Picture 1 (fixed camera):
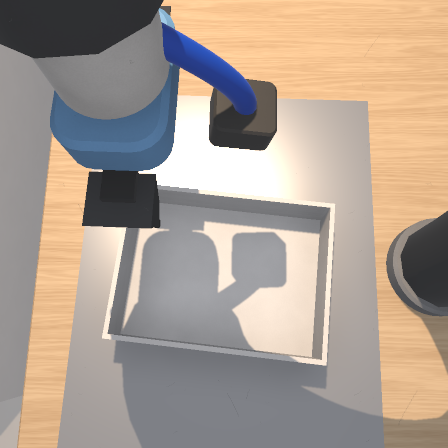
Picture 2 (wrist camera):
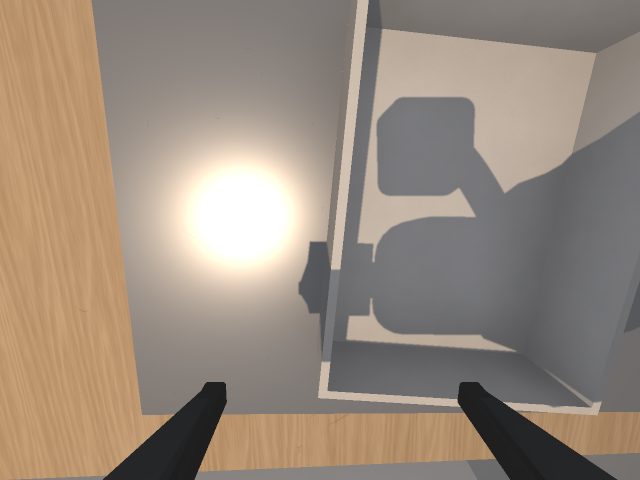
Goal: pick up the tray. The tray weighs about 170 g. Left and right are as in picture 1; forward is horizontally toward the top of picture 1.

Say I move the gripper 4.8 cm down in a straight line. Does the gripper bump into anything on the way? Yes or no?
No
